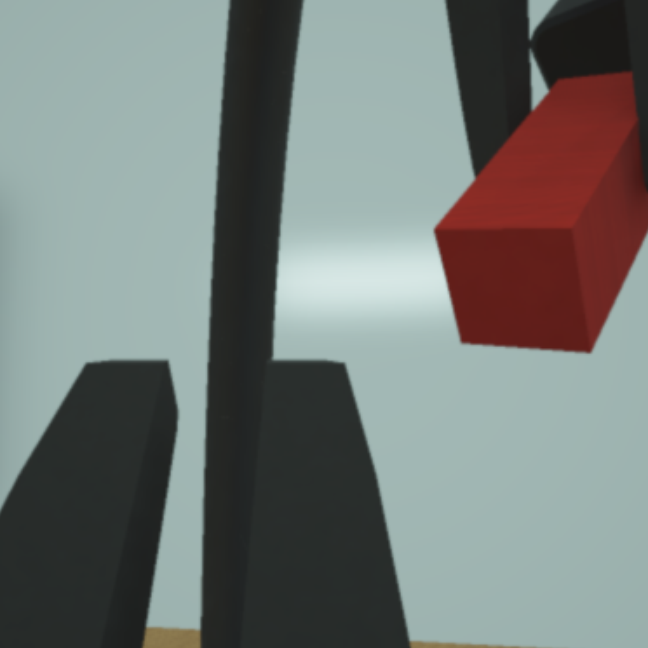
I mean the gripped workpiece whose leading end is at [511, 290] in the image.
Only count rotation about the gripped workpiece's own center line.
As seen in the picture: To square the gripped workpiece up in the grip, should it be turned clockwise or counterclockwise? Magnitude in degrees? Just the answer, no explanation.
Counterclockwise, 13 degrees
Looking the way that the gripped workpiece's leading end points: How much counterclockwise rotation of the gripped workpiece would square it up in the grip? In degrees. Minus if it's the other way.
-13
